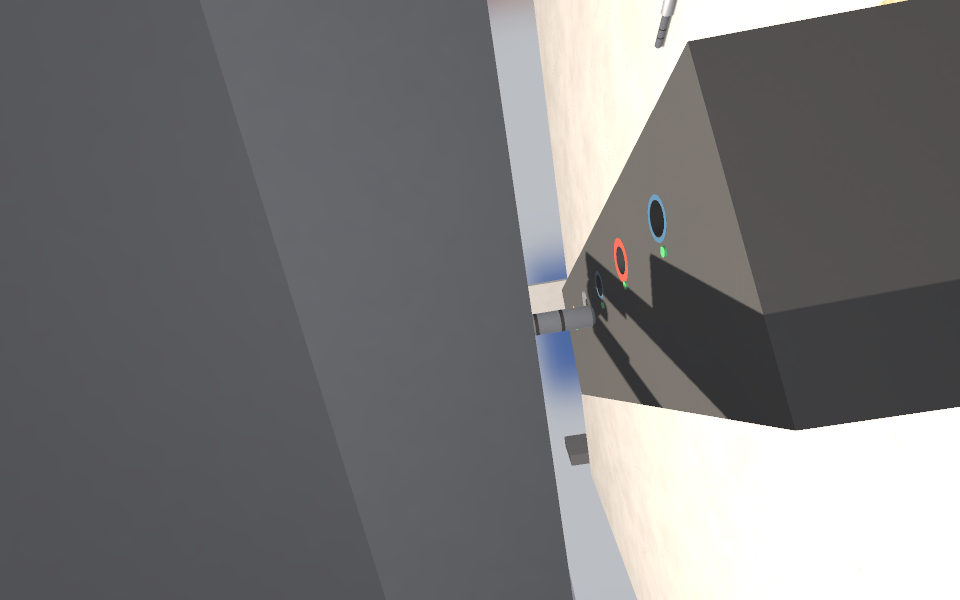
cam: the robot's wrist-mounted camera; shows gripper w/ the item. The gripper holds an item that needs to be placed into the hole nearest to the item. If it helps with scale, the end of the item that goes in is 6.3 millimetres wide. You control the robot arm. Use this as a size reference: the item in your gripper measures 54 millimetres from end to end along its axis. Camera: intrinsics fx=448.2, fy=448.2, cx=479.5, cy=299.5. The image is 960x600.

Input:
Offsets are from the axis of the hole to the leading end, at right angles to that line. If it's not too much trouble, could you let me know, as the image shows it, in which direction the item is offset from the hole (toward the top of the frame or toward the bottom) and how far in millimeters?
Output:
Toward the bottom of the frame, 8.6 mm
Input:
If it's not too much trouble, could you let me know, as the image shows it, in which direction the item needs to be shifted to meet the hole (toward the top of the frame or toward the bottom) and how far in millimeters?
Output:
Toward the top of the frame, 8.6 mm
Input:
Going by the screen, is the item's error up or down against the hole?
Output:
The error is down on the screen.
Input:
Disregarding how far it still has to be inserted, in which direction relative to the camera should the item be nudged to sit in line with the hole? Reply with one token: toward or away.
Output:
away
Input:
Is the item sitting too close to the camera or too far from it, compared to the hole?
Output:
Too close
